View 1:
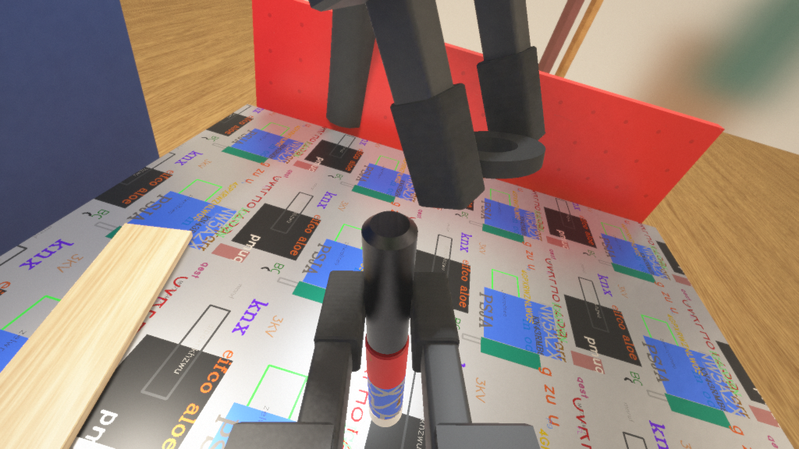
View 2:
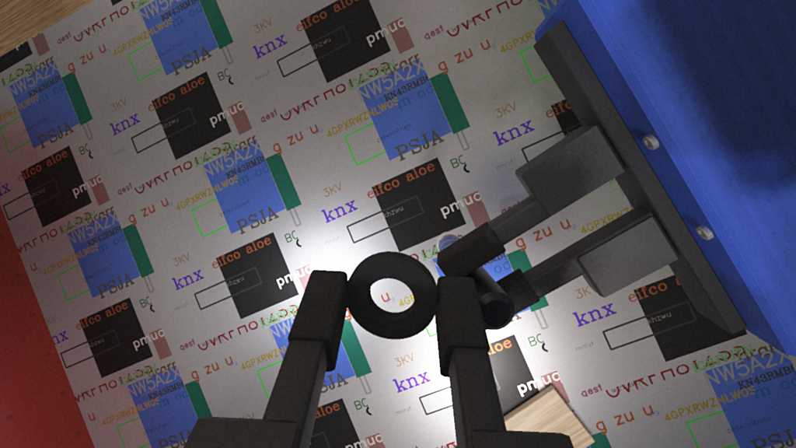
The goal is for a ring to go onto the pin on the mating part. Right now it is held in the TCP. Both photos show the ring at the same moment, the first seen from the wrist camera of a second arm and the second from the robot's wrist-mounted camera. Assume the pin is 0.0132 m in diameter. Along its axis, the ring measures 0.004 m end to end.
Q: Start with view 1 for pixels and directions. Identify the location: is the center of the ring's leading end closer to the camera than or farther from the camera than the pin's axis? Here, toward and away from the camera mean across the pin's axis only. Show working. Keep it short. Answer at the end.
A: View 1: leading end at (488, 160), pin at (389, 223)
View 2: leading end at (392, 292), pin at (496, 313)
Let g be the gap along the axis, d the offset away from view 1's camera, and s the offset to the right in view 1
s ≈ 21.8 mm
In view 1 it looks 17.7 mm out along the axis: 0.75 g + 0.65 d - 0.12 s = 17.7
In view 2 it looks -22.1 mm across the axis (right is positive): -0.99 d + 0.16 s = -22.1
Solving: g = 4.7 mm, d = 25.8 mm
Final answer: Farther

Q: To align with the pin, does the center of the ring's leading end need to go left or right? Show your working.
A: Leading end at (488, 160), pin at (389, 223)
Gap along the axis ≈ 4.5 mm
Pushed straight on, it lands at (485, 174)
Its miss has a component of 86.4 px right
Scale that way ≈ 3.97 px/mm
Offset = 86.4 / 3.97 = 21.8 mm
Final answer: Left

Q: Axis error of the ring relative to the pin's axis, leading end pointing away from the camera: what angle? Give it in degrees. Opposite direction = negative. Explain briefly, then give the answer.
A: If it were straight, the ring would be seen about 60° from end-on
It's seen about 71° from end-on
Its back end leans 71 - 60 = 11° farther from the camera, so its leading end points closer to the camera
Final answer: -11

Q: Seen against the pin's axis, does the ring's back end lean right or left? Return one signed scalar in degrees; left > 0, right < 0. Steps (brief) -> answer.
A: Leading end at (488, 160)
10 mm back along its center line: (493, 122)
If it were straight, that would be at (497, 125)
The difference has a component of 3.6 px left
At about 4.05 px/mm, that's 3.6 / 4.05 = 0.9 mm
Its back end leans asin(0.9 / 10) = 5° that way, so its leading end points right
Final answer: 5

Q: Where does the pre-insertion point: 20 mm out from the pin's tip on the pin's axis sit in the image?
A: (391, 145)

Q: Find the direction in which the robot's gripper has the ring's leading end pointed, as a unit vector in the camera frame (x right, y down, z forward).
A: [0.01, 0.87, 0.50]

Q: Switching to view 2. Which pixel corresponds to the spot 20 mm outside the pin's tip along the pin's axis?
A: (517, 344)

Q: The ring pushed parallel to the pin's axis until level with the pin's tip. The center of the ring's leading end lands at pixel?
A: (393, 287)

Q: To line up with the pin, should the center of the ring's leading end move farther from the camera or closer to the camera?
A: Farther
